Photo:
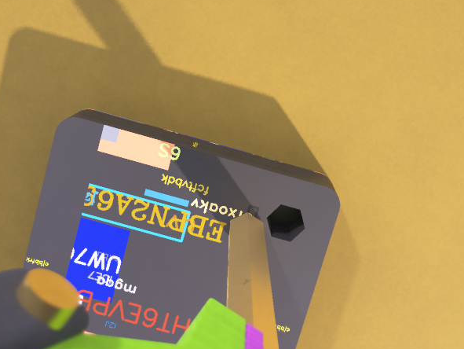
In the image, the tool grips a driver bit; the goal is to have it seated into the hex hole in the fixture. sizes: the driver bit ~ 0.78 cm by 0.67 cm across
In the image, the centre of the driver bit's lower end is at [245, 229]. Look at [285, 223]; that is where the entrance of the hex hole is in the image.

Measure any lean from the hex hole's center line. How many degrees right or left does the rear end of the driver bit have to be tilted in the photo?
2° left.

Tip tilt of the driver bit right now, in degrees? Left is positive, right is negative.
+2°

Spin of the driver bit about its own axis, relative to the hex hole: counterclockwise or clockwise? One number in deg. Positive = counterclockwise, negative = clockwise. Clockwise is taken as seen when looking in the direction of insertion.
-19

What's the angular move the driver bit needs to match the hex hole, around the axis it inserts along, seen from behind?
19 degrees counterclockwise

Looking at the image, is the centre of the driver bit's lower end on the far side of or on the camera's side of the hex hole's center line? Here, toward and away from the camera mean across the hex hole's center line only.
far side

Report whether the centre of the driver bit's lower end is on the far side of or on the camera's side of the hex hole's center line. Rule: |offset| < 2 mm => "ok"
ok

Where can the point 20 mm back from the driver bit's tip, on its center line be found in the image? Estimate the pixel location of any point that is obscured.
[247, 266]

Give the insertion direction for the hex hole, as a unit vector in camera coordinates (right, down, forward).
[0.01, -0.16, 0.99]

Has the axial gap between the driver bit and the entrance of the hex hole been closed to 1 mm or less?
yes

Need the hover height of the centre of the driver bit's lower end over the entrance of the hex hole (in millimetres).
0

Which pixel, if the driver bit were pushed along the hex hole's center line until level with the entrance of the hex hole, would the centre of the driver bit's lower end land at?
[245, 229]

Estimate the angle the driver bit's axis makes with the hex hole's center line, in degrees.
2
